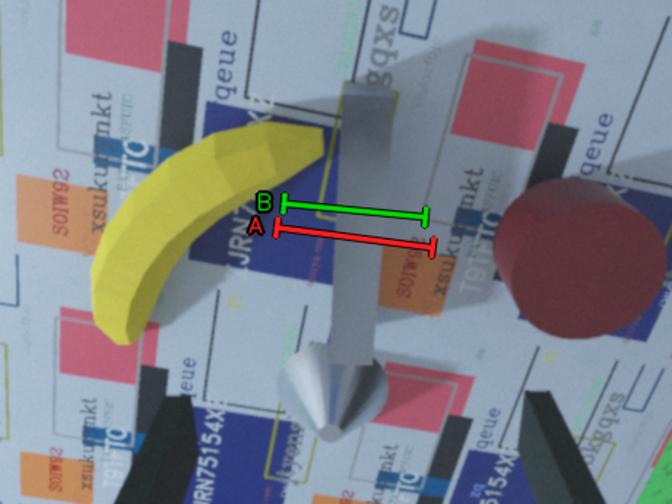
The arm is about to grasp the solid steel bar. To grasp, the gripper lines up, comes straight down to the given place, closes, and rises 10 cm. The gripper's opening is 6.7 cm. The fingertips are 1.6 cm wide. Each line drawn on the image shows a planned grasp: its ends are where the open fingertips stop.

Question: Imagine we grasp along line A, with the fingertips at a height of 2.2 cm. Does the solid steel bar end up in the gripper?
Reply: Yes
